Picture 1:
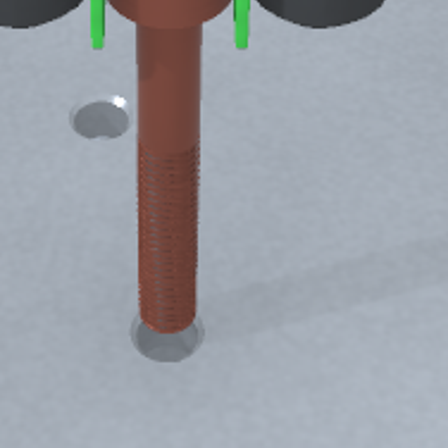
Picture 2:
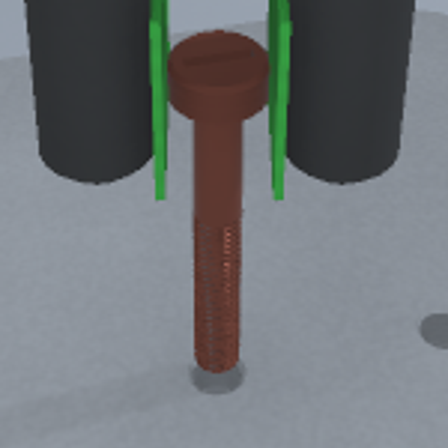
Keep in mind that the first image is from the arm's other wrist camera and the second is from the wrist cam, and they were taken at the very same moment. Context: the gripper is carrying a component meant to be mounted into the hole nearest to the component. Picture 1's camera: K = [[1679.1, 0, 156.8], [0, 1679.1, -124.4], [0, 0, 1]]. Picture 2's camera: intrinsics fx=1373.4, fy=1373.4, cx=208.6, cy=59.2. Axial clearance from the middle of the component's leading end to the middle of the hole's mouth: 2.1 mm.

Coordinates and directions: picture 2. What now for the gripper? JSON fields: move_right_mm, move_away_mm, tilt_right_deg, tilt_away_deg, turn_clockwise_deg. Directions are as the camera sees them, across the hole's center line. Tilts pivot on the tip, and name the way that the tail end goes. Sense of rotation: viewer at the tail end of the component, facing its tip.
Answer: {"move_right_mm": 0.0, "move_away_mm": 0.0, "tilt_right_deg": 0, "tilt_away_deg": 0, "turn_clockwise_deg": 0}
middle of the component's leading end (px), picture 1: (167, 311)
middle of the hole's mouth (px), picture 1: (167, 331)
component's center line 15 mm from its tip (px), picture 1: (168, 156)
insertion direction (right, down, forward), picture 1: [0.00, 0.80, 0.60]
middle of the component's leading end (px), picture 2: (217, 356)
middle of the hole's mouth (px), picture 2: (217, 372)
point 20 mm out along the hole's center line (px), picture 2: (217, 203)
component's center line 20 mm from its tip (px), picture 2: (217, 184)
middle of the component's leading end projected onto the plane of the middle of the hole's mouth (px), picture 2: (217, 372)
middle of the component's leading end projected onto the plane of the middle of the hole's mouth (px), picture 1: (167, 331)
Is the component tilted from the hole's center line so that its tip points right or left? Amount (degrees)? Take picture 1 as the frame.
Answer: 0 degrees
